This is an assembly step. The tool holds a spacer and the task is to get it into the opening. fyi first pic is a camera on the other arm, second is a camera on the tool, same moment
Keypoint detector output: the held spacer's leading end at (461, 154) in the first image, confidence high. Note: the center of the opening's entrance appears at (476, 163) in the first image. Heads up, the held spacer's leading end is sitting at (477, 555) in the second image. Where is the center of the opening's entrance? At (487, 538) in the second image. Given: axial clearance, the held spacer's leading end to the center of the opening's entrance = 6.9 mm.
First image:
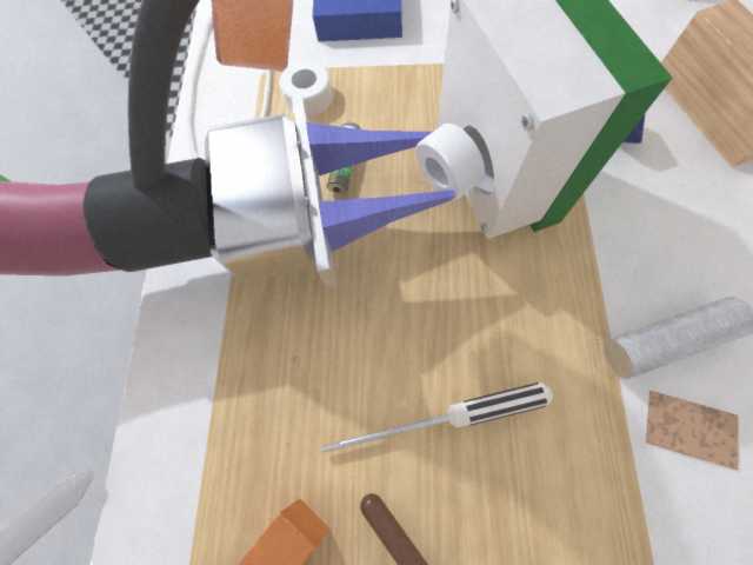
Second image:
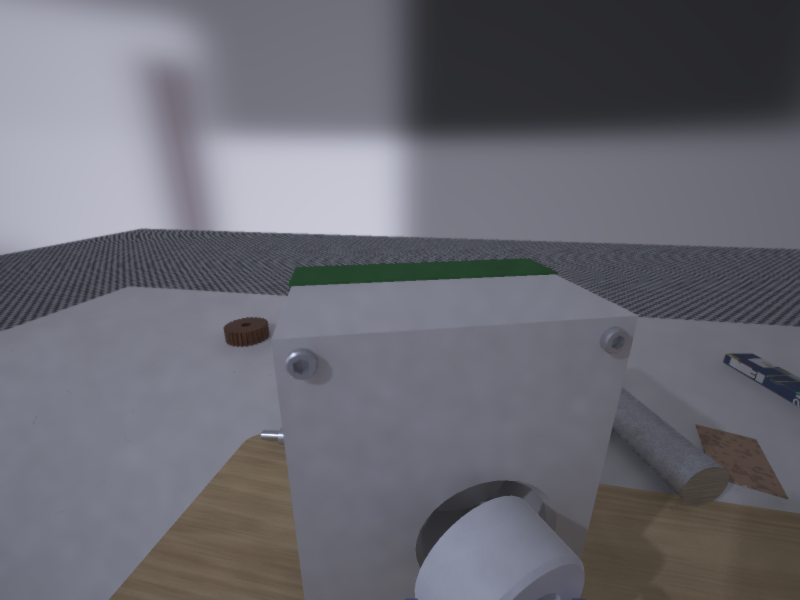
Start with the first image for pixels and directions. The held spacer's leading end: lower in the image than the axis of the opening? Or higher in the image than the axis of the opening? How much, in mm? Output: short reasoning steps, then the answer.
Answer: Leading end at (461, 154), opening at (476, 163)
Gap along the axis ≈ 6.9 mm
Pushed straight in, it lands at (473, 150)
Its miss has a component of 13.6 px up in the image
Scale that way ≈ 1.89 px/mm
Offset = 13.6 / 1.89 = 7.2 mm
=> higher, 7.2 mm

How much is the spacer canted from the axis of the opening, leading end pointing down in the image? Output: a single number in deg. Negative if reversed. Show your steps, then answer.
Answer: Leading end at (461, 154)
10 mm back along its center line: (447, 164)
If it were straight, that would be at (443, 160)
The difference has a component of 5.4 px down in the image
At about 1.92 px/mm, that's 5.4 / 1.92 = 2.8 mm
Its rear end leans asin(2.8 / 10) = 16° that way, so its leading end points up in the image
=> -16

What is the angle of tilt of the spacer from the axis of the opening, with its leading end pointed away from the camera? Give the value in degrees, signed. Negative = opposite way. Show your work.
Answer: Leading end at (461, 154)
10 mm back along its center line: (447, 164)
If it were straight, that would be at (443, 160)
The difference has a component of 0.8 px toward the camera
At about 0.58 px/mm, that's 0.8 / 0.58 = 1.4 mm
Its rear end leans asin(1.4 / 10) = 8° that way, so its leading end points away from the camera
=> 8

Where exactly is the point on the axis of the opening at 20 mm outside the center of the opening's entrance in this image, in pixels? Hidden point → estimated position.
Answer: (442, 175)

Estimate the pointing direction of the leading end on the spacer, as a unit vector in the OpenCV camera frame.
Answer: [0.78, -0.60, 0.15]

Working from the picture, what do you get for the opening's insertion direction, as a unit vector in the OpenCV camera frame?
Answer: [0.94, -0.34, 0.07]

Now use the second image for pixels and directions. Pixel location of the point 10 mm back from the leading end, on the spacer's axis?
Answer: (504, 594)

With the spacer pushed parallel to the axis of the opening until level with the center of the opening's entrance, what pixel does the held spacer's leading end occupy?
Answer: (468, 530)
